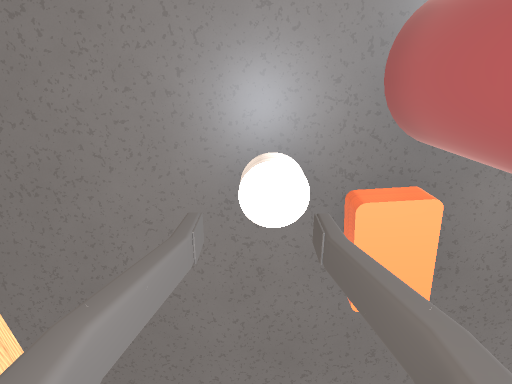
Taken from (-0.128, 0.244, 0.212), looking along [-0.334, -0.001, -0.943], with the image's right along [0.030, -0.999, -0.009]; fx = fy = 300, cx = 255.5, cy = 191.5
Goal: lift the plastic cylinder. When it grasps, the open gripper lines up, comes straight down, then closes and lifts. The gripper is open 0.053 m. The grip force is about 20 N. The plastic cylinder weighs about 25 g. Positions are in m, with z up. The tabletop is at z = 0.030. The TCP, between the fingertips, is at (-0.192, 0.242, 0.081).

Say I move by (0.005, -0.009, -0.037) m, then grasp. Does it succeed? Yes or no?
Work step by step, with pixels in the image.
Open fingertips: (229, 191) and (318, 192)
Their height above the table: 0.013 m
Way in: clear.
The fingers overlap it by 0.008 m from their tips.
Width at the pads: 0.040 m
Once gripped, the pads press on it head-on.
Weight: about 25 g
Center of mass: (273, 189), 0.001 m horizontally from the middle of where it's gripped
The pads can hold that.
Answer: Yes

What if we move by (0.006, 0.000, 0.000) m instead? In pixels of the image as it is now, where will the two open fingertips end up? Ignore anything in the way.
(203, 215) and (314, 215)
